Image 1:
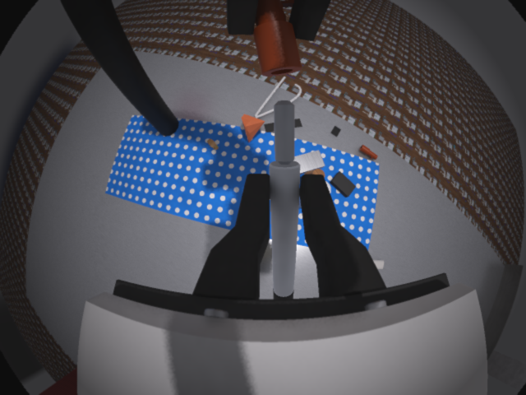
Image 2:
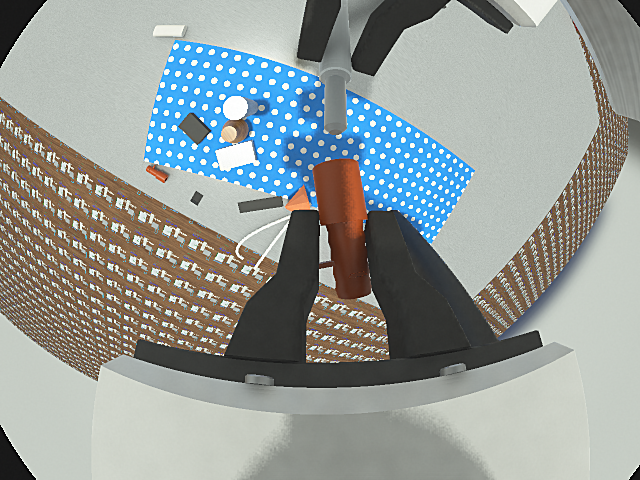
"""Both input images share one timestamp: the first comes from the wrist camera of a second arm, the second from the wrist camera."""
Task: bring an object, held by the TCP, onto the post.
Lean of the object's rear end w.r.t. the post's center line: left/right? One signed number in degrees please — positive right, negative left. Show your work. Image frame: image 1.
Leading end at (281, 71)
30 mm back along its center line: (267, 7)
If it were straight, that would be at (279, 6)
The difference has a component of 12.7 px left
At about 2.62 px/mm, that's 12.7 / 2.62 = 4.8 mm
Its rear end leans asin(4.8 / 30) = 9° that way, so its leading end points right
Final answer: -9
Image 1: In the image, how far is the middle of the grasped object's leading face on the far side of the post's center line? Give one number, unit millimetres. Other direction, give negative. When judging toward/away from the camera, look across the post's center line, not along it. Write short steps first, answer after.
Image 1: leading end at (281, 71), post at (284, 100)
Image 2: leading end at (335, 165), post at (335, 132)
Let g be the gap along the axis, d the offset away from image 1's camera, and s the offset to the right in image 1
s ≈ -0.6 mm
In image 1 it looks 11.5 mm out along the axis: 1.0 g - 0.06 d = 11.5
In image 2 it looks 11.0 mm out along the axis: 0.89 g + 0.43 d - 0.18 s = 11.0
Solving: g = 11.6 mm, d = 1.4 mm
Final answer: 1.4
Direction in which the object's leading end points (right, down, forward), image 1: [0.18, 0.88, 0.44]
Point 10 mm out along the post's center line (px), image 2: (335, 159)
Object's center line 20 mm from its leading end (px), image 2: (344, 226)
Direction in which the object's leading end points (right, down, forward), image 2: [-0.15, -0.99, -0.06]
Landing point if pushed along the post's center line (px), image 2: (335, 134)
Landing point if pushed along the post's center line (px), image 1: (282, 101)
